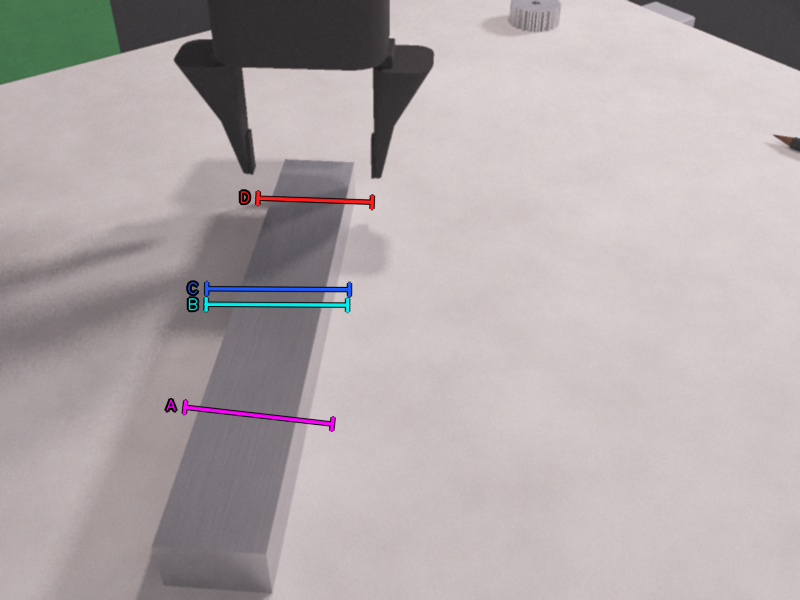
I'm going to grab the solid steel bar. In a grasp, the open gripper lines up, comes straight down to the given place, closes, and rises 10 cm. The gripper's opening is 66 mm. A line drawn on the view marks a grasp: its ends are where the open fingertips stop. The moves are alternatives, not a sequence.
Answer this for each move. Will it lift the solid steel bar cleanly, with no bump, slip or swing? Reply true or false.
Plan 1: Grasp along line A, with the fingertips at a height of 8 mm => false
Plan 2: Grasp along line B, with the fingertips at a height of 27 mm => false
